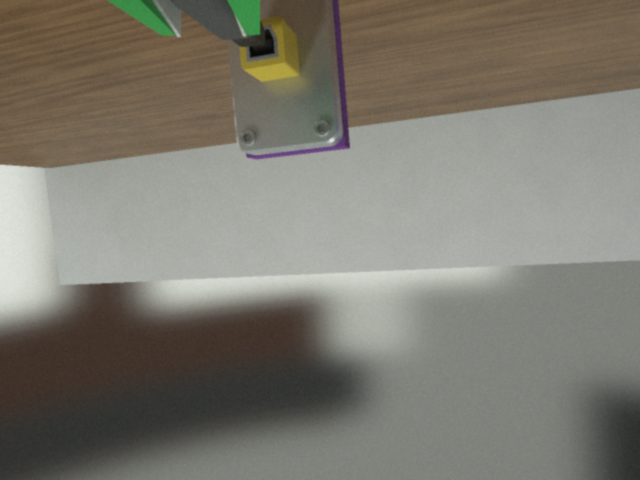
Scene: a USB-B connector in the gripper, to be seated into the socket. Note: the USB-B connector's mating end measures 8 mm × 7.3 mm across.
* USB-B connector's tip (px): (252, 34)
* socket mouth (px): (261, 43)
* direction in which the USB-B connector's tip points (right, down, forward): [0.24, -0.11, 0.97]
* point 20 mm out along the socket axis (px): (234, 20)
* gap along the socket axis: 6 mm
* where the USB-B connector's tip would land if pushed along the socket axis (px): (260, 40)
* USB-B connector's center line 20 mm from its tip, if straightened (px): (224, 8)
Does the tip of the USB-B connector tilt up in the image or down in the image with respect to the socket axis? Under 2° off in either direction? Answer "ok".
ok
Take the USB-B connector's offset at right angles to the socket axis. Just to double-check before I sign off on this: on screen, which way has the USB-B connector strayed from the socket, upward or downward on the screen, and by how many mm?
Upward, 1 mm
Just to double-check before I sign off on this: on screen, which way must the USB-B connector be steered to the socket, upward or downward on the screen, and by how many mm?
Downward, 1 mm
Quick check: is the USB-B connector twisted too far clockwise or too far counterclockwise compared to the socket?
clockwise
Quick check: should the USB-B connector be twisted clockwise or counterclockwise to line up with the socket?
counterclockwise
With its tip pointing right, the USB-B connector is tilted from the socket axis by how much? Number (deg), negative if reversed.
-1
